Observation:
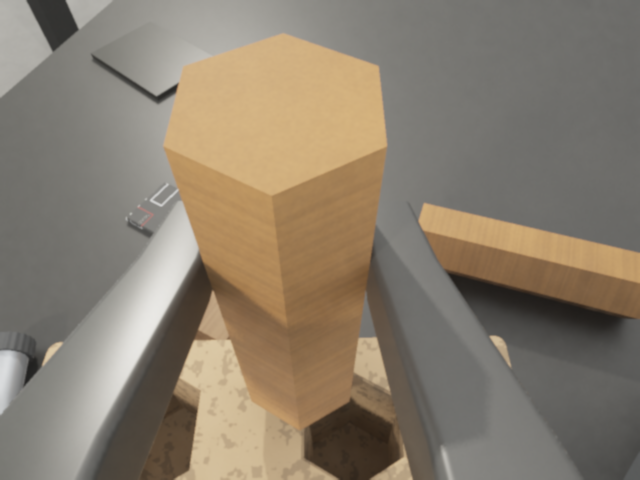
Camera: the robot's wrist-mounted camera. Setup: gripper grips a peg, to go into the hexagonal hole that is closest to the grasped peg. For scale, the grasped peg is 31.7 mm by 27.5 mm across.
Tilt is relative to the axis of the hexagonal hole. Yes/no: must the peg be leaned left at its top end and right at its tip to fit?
yes

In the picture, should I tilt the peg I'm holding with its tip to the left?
No

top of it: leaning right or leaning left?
right

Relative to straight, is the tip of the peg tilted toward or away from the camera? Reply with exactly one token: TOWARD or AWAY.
AWAY

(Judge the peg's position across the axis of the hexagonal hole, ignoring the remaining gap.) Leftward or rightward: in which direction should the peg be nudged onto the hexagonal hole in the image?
Rightward

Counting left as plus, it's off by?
14 mm

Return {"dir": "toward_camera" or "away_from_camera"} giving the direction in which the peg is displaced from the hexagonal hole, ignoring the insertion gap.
{"dir": "away_from_camera"}
